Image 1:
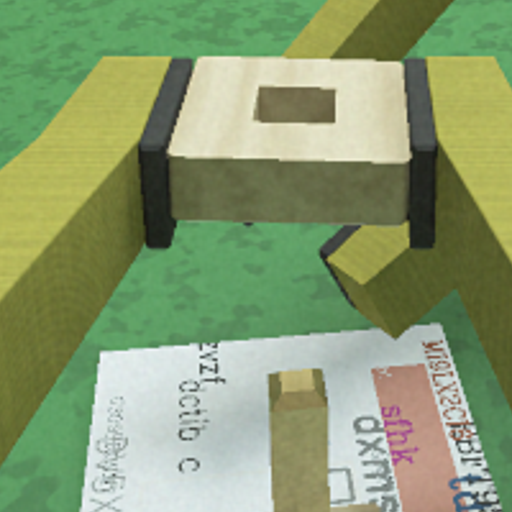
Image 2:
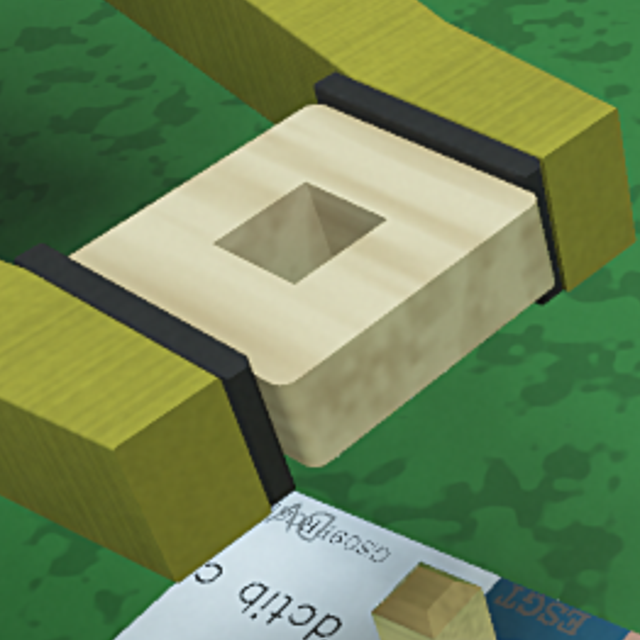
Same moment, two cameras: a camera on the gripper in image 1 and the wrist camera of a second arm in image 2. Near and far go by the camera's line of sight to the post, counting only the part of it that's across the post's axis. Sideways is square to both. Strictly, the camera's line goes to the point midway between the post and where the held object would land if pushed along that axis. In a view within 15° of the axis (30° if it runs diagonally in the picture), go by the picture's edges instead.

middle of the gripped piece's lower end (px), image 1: [294, 165]
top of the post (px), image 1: [297, 380]
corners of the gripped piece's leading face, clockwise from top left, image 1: [200, 112], [399, 118], [407, 228], [168, 222]
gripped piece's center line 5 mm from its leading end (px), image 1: [295, 122]
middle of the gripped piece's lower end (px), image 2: [331, 316]
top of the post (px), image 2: [423, 588]
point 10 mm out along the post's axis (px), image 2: [395, 500]
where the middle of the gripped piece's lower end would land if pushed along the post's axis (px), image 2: [416, 588]
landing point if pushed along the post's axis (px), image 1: [299, 382]
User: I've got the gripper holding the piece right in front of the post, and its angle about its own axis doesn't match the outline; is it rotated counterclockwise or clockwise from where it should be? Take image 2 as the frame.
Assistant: It's rotated 8° clockwise from where it should be.
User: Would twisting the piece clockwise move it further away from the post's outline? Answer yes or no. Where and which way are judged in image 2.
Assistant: Yes
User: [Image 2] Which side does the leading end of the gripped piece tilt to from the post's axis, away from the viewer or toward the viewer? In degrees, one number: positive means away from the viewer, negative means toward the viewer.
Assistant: 0
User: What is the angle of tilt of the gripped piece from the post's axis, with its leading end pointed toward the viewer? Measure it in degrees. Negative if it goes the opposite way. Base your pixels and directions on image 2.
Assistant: 0
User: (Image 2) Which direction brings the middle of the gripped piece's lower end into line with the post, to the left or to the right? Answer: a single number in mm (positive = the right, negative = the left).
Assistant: 0
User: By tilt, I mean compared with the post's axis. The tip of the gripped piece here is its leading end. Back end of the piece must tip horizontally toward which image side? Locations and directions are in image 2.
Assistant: Right
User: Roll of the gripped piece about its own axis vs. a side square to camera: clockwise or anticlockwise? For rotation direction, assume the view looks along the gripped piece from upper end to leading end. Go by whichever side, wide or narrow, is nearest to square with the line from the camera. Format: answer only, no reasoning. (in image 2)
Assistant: anticlockwise
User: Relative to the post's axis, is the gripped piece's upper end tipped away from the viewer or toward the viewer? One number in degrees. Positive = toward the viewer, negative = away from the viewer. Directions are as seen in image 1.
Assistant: 1
